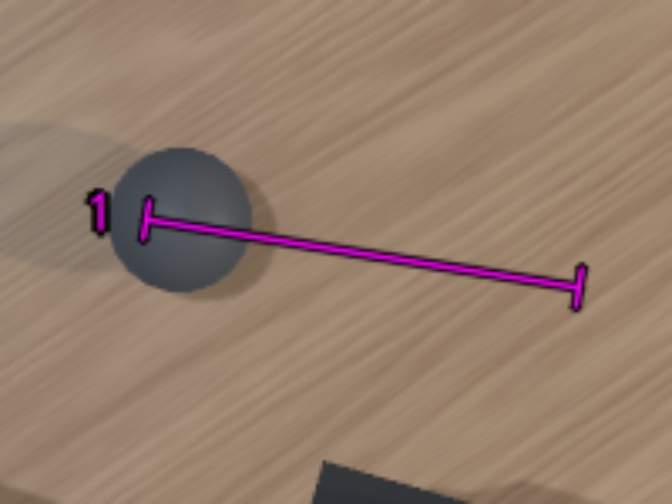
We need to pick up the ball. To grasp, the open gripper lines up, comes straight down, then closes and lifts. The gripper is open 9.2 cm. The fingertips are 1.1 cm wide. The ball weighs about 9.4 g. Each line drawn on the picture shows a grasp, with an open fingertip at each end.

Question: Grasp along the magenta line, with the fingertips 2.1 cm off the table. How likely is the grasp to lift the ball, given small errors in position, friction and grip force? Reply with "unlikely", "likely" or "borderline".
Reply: unlikely
